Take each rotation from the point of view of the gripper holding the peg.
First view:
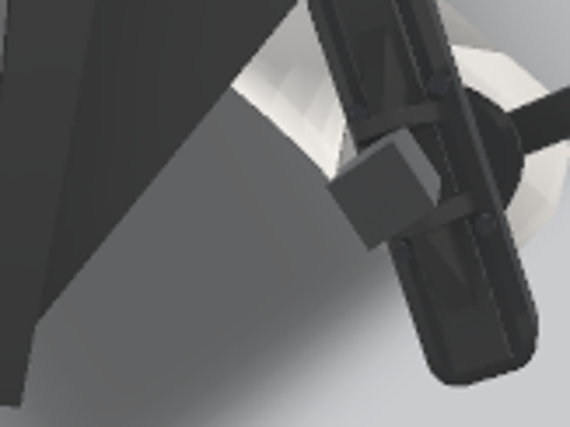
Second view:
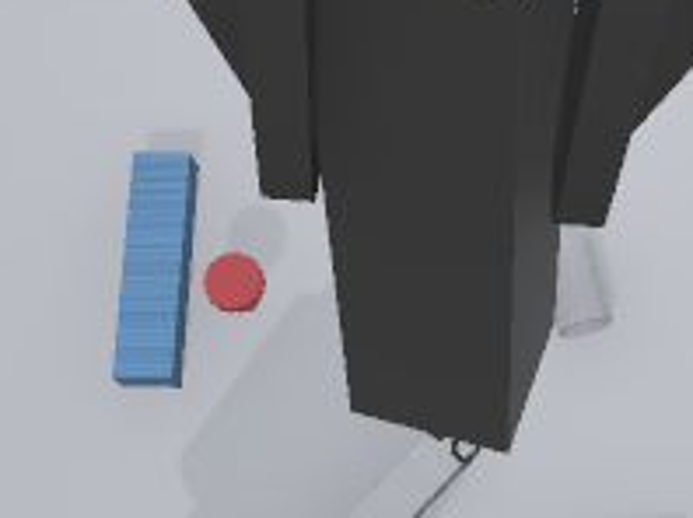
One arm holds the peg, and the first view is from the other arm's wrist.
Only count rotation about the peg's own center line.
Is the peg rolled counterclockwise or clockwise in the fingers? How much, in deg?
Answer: clockwise, 14.7°
